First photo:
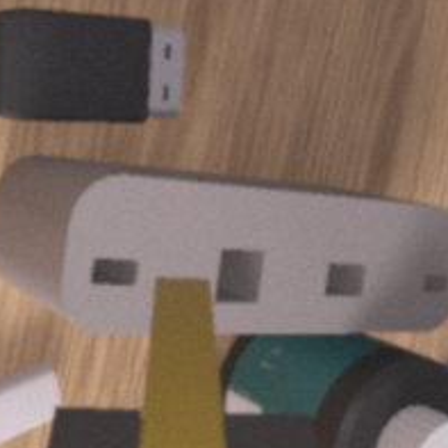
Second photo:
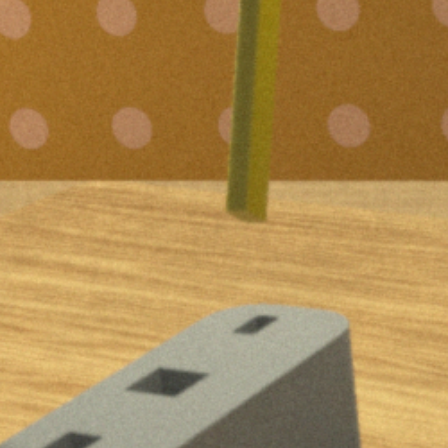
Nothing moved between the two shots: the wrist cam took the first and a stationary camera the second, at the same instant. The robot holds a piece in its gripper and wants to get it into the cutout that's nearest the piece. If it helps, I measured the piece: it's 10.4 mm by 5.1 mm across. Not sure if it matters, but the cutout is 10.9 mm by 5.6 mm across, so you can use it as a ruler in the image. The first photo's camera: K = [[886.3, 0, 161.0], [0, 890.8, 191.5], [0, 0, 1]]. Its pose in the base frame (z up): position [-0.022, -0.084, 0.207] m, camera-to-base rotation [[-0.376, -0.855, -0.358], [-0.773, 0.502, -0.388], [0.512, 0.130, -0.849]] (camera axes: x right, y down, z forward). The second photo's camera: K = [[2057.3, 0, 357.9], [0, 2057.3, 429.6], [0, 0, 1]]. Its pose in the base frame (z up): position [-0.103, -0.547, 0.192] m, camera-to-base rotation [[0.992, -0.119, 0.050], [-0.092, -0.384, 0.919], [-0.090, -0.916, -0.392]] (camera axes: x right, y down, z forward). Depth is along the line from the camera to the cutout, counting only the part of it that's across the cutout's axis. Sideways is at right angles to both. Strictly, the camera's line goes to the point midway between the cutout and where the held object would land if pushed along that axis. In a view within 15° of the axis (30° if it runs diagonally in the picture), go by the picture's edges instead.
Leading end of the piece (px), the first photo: (182, 290)
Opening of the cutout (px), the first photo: (114, 272)
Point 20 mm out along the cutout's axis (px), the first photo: (163, 293)
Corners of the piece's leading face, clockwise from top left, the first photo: (155, 276), (210, 278), (209, 304), (154, 302)
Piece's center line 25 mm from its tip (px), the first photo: (182, 339)
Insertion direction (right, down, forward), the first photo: [-0.51, -0.13, 0.85]
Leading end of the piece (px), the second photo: (245, 216)
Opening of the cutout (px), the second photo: (255, 324)
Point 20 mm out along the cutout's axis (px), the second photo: (245, 233)
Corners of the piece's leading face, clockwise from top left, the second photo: (223, 210), (246, 209), (267, 222), (245, 223)
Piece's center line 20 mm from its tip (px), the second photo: (252, 121)
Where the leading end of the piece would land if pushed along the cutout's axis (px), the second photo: (258, 327)
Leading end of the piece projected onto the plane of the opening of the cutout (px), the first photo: (121, 264)
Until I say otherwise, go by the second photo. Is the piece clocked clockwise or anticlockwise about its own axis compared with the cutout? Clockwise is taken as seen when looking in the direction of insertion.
Anticlockwise
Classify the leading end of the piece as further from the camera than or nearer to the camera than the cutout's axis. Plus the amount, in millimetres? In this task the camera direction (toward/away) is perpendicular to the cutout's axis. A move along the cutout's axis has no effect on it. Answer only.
2.0 mm nearer
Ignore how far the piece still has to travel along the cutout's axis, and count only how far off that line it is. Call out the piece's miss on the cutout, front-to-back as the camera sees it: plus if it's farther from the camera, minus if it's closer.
-2.0 mm
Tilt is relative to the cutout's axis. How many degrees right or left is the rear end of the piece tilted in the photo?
10° right.
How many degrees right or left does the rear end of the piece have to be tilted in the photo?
10° left.
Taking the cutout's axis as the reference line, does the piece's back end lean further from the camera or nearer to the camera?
Further
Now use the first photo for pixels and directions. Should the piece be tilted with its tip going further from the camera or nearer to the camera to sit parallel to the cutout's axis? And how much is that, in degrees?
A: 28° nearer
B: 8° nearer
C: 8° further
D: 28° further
A
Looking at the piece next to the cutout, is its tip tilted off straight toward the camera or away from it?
Its tip is tilted off away from the camera.
